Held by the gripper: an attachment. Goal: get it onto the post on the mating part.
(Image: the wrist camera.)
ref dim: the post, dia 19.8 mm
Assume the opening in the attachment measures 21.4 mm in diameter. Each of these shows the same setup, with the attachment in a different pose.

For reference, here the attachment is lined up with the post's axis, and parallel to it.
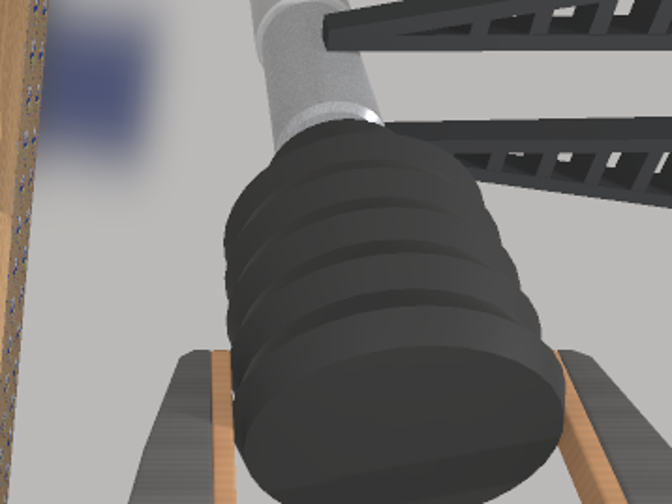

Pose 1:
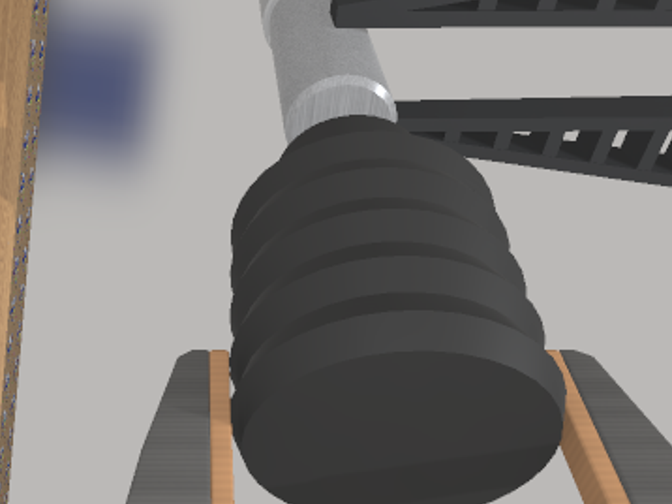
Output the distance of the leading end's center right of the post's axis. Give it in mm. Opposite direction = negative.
-0.7
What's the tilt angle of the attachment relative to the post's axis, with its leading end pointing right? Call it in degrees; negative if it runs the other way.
3
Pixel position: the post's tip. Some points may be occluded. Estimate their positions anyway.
[341, 128]
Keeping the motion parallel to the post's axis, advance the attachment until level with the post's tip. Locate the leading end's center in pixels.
[339, 138]
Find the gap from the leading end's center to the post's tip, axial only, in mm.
11.3 mm

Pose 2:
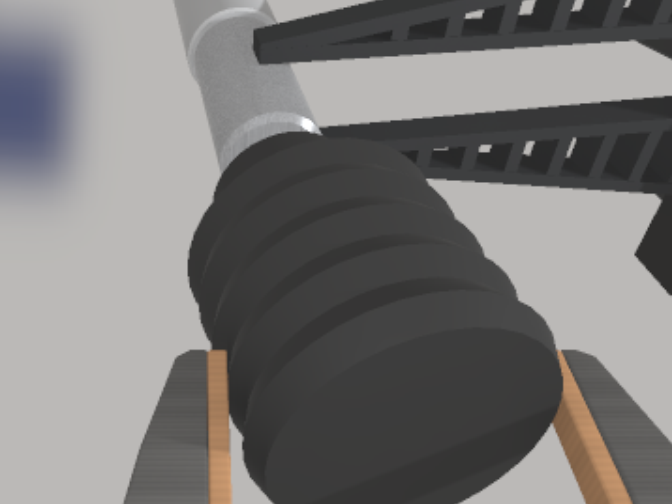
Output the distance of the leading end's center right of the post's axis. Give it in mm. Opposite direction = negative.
-0.3
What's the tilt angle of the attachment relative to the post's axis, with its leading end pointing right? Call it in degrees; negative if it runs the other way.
-6
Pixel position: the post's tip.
[273, 162]
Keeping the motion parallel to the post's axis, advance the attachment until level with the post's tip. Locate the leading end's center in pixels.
[269, 153]
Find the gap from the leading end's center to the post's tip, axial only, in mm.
12.3 mm

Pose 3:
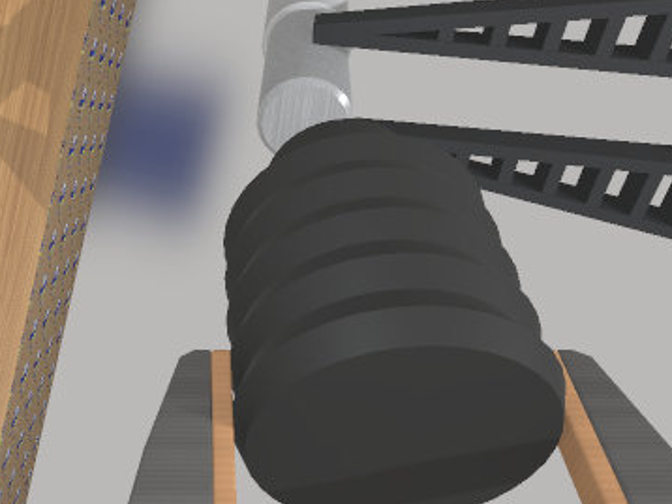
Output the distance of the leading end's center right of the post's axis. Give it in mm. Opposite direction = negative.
6.1
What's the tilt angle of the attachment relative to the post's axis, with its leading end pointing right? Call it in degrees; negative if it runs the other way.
-7
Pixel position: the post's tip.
[304, 124]
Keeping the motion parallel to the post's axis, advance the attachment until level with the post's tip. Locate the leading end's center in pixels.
[334, 102]
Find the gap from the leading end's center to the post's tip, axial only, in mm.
29.7 mm
